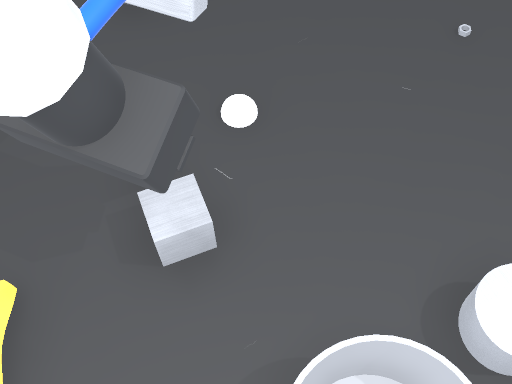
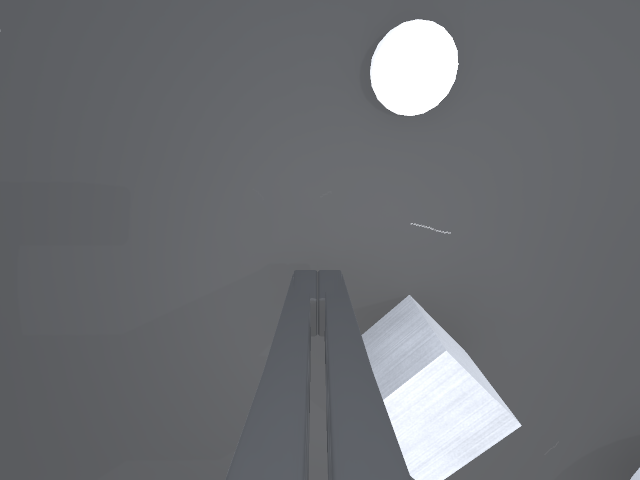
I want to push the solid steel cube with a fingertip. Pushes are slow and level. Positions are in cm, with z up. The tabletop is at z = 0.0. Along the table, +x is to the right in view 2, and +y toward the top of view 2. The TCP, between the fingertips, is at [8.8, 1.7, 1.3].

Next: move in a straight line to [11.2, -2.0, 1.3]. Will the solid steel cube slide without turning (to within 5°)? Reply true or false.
false

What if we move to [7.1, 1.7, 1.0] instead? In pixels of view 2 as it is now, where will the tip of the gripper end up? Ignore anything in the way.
[274, 284]

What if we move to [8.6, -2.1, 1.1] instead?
[314, 369]
